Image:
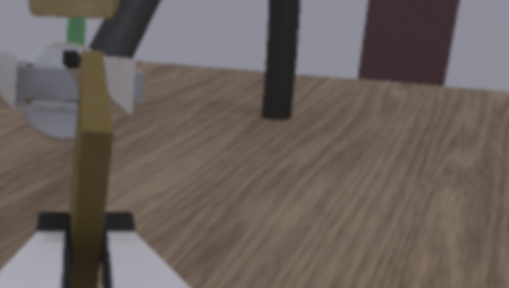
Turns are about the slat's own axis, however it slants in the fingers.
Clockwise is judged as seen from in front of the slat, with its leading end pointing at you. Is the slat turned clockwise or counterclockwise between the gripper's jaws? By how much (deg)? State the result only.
counterclockwise, 4.7 degrees
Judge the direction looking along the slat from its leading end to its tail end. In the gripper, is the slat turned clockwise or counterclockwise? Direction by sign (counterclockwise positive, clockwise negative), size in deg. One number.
4.7
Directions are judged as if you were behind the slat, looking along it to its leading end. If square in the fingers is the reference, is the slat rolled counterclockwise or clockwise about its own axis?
clockwise
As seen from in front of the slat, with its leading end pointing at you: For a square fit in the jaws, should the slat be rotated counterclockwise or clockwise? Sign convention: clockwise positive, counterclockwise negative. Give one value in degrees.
4.7
